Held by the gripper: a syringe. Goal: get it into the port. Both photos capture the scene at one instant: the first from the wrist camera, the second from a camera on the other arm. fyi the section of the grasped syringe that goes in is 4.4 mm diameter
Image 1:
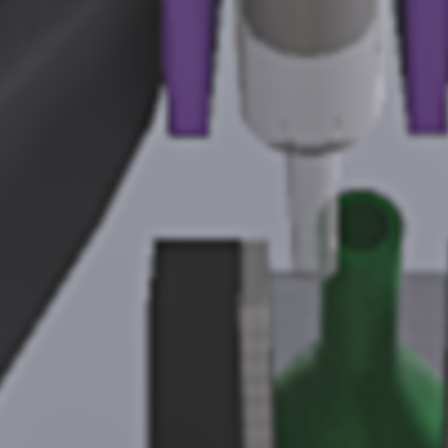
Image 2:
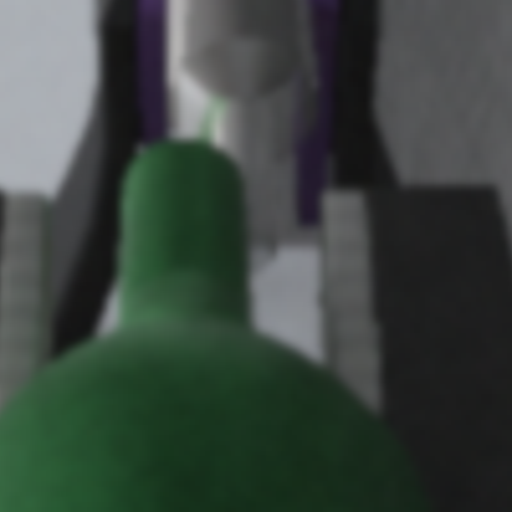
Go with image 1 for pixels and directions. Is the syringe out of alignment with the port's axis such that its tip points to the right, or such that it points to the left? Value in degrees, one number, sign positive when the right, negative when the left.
0

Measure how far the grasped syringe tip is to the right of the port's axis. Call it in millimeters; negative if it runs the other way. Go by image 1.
-4.1

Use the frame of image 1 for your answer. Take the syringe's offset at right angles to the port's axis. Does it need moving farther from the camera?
Yes.

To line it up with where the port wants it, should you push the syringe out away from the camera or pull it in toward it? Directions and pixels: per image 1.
Push out

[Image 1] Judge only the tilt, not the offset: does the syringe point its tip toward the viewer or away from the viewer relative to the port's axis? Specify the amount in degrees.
Toward, 5°

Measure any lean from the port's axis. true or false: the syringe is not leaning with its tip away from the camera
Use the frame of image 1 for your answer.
true
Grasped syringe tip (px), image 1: [313, 264]
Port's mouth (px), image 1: [360, 225]
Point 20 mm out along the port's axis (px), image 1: [363, 92]
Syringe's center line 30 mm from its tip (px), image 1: [309, 22]
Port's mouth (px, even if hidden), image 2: [185, 193]
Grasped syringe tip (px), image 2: [249, 251]
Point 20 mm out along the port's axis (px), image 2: [185, 79]
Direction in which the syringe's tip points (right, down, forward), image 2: [-0.03, 0.33, -0.94]
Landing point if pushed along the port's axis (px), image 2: [250, 275]
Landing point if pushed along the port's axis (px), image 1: [313, 286]
